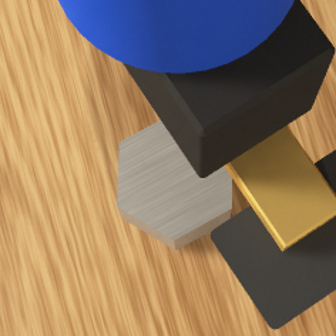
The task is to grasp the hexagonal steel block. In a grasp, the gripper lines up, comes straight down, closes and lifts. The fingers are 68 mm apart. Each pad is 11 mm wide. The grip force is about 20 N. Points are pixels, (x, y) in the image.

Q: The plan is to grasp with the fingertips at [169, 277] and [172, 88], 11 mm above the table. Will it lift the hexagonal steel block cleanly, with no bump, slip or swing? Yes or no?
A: Yes
